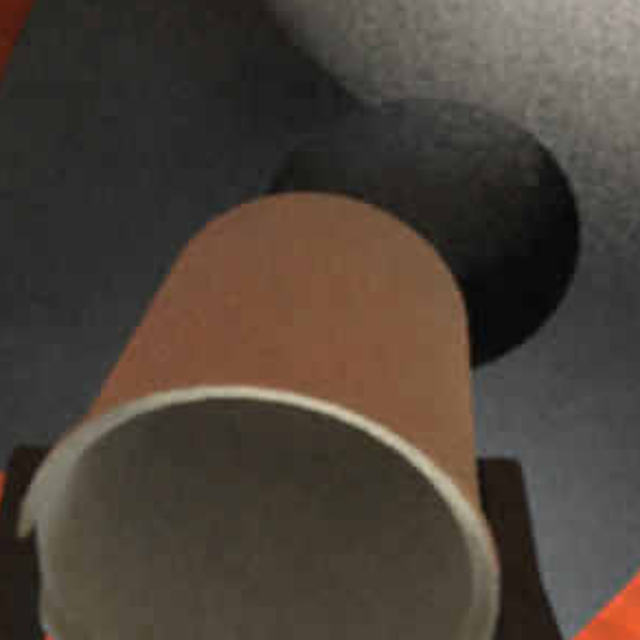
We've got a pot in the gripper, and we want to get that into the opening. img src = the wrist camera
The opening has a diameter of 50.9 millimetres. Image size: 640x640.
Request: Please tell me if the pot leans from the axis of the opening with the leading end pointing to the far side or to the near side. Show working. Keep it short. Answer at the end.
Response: Leading end at [313, 331]
30 mm back along its center line: [281, 466]
If it were straight, that would be at [302, 474]
The difference has a component of 7.2 px to the near side
At about 6.62 px/mm, that's 7.2 / 6.62 = 1.1 mm
Its tail end leans asin(1.1 / 30) = 2° that way, so its leading end points to the far side
Answer: far side

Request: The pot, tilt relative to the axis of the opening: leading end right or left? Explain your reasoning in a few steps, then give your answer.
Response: Leading end at [313, 331]
30 mm back along its center line: [281, 466]
If it were straight, that would be at [302, 474]
The difference has a component of 20.3 px left
At about 8.58 px/mm, that's 20.3 / 8.58 = 2.4 mm
Its tail end leans asin(2.4 / 30) = 5° that way, so its leading end points right
Answer: right

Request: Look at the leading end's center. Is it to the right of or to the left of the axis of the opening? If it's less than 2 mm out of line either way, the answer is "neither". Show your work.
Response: Leading end at [313, 331], opening at [418, 248]
Gap along the axis ≈ 27.4 mm
Pushed straight in, it lands at [320, 235]
Its miss has a component of 97.5 px left
Scale that way ≈ 6.35 px/mm
Offset = 97.5 / 6.35 = 15.4 mm
Answer: left

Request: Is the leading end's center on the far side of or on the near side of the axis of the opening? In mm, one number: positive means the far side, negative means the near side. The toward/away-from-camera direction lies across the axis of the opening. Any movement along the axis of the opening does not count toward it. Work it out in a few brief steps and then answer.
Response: Leading end at [313, 331], opening at [418, 248]
Gap along the axis ≈ 27.4 mm
Pushed straight in, it lands at [320, 235]
Its miss has a component of 12.7 px to the near side
Scale that way ≈ 5.54 px/mm
Offset = 12.7 / 5.54 = 2.3 mm
Answer: -2.3

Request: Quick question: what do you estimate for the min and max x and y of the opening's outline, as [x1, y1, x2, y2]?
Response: [258, 98, 581, 377]

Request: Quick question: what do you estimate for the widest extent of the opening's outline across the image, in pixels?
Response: 323

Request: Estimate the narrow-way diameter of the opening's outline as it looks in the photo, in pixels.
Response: 280

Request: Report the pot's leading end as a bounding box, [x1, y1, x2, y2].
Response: [164, 193, 466, 453]

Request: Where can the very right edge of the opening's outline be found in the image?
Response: [580, 248]

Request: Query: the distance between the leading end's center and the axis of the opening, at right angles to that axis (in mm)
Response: 15.5
